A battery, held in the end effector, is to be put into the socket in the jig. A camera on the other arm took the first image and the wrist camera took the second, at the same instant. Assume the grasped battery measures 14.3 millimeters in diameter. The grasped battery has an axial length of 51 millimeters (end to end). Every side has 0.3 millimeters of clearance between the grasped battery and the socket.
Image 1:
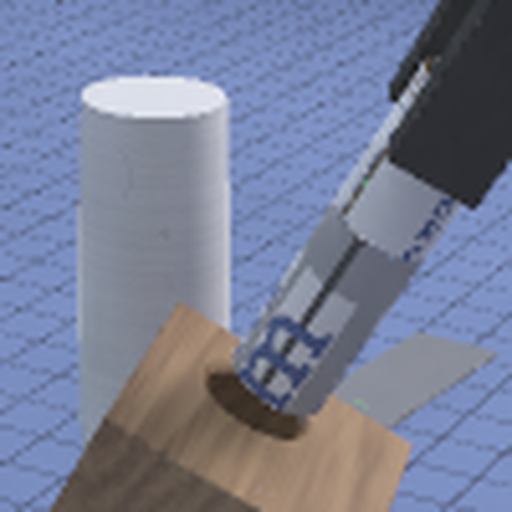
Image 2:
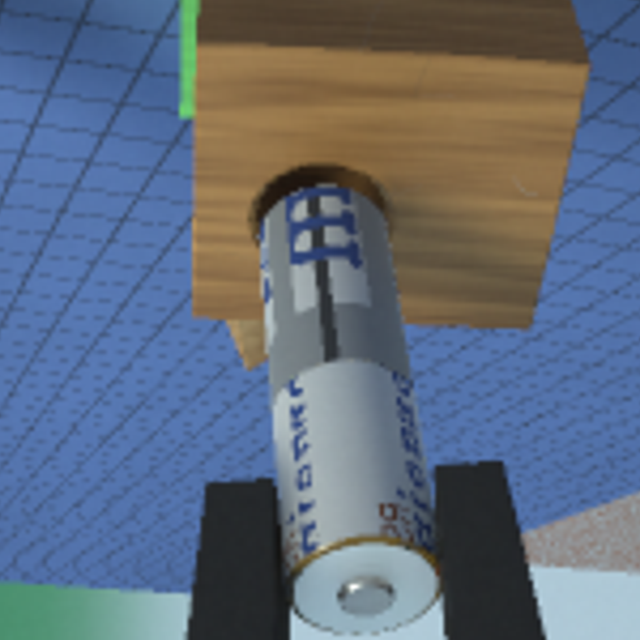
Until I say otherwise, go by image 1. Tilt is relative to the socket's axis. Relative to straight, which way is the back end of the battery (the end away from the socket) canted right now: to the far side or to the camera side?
Camera side
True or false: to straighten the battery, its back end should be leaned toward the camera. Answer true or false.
false
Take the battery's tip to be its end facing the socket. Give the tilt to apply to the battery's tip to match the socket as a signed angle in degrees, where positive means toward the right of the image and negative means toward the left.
+2°
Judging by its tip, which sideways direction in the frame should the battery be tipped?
Right
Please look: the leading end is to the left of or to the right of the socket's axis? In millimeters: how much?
1.0 mm right
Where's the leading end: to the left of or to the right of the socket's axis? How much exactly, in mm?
1.0 mm right
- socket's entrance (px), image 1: [256, 400]
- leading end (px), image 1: [276, 382]
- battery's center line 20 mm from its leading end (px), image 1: [351, 271]
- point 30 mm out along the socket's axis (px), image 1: [366, 226]
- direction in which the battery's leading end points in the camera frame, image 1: [-0.50, 0.67, 0.54]
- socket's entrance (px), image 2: [322, 220]
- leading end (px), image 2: [322, 234]
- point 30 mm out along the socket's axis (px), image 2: [331, 412]
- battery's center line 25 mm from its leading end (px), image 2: [342, 391]
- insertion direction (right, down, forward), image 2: [0.00, -0.79, 0.61]
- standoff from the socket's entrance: 3.8 mm
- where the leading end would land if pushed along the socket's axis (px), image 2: [321, 213]
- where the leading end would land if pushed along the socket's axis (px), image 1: [263, 403]
